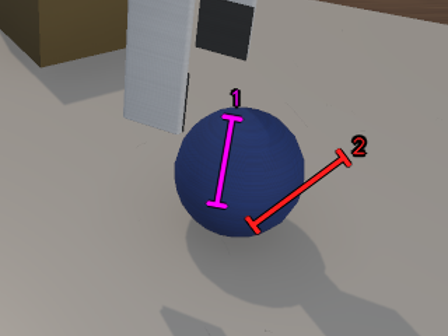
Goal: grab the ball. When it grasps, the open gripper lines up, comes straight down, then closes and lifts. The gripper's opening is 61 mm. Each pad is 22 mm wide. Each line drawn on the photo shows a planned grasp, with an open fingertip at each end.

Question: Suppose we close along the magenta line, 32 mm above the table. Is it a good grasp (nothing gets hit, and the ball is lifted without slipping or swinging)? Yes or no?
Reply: Yes
